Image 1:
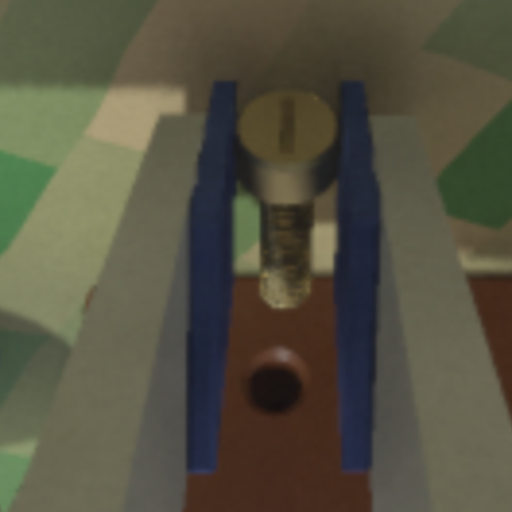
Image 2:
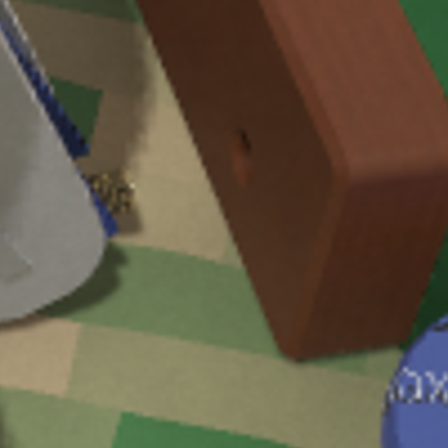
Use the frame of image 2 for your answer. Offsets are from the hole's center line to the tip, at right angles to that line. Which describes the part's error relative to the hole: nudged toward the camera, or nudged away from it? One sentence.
It's nudged away from the camera.
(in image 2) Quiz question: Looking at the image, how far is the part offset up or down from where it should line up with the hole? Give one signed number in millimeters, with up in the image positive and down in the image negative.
-1 mm
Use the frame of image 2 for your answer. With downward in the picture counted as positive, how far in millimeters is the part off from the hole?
+1 mm
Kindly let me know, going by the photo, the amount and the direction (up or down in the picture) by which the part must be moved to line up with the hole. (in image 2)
Up, 1 mm
